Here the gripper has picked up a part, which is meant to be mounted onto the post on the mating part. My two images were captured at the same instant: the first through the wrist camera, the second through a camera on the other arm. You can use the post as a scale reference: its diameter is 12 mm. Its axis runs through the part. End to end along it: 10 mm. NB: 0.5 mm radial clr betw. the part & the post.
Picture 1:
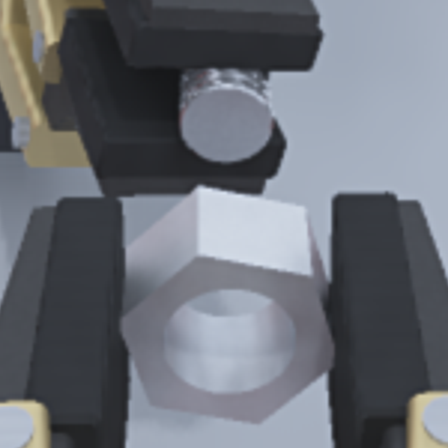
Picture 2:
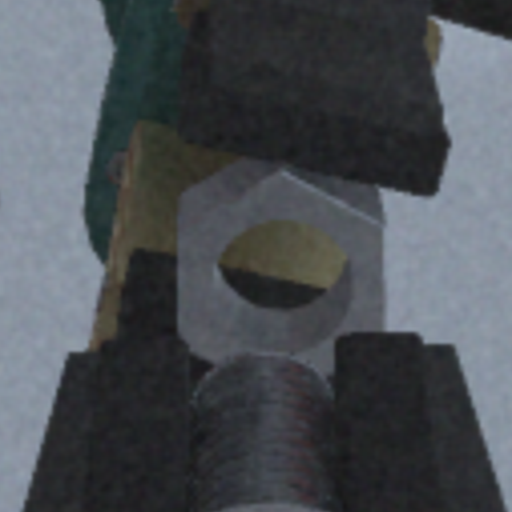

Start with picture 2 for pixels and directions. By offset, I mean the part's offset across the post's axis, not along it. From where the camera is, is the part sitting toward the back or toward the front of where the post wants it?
back
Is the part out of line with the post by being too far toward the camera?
No
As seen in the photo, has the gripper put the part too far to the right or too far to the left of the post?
It has put it too far to the right.
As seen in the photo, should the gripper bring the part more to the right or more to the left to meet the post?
It should bring it more to the left.
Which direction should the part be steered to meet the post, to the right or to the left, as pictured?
It should be steered to the left.
